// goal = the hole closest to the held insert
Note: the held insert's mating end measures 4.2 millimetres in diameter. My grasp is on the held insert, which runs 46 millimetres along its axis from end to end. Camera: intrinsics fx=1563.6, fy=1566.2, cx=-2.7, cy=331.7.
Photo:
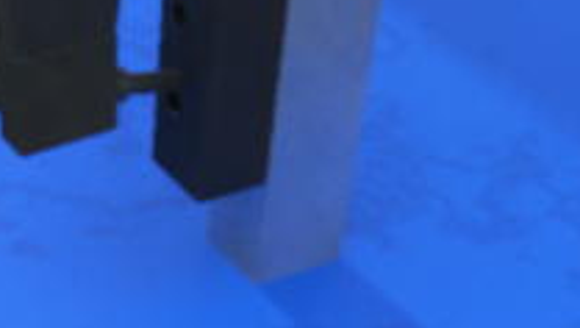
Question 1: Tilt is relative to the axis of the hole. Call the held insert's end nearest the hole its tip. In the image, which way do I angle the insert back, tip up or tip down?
Tip up
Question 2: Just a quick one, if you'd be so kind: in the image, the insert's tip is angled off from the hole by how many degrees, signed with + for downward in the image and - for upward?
+9°
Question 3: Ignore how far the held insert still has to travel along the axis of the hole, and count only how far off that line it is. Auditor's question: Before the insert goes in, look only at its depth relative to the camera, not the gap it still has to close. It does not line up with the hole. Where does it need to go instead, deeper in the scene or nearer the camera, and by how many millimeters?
Deeper in the scene, 4 mm
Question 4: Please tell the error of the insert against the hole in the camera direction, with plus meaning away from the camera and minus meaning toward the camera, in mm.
-4 mm
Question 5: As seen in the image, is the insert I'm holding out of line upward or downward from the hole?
upward
